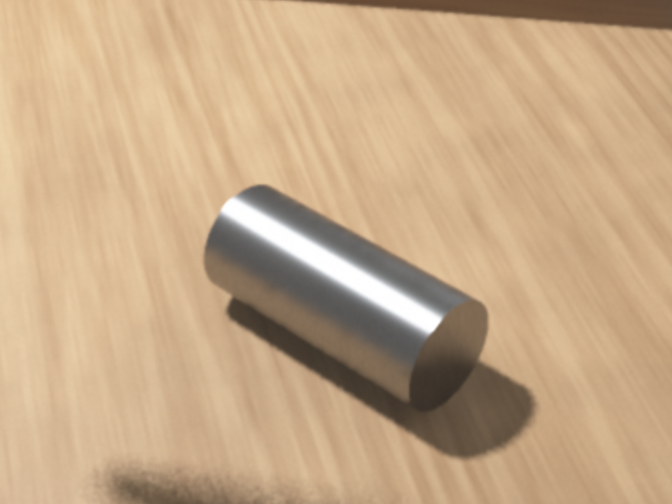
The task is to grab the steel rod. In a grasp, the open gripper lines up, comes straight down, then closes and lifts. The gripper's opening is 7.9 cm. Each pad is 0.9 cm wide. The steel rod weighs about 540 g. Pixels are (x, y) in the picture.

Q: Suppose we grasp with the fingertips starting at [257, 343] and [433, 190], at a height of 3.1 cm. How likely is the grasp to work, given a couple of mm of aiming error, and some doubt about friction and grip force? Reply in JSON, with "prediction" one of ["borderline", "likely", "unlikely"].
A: {"prediction": "unlikely"}
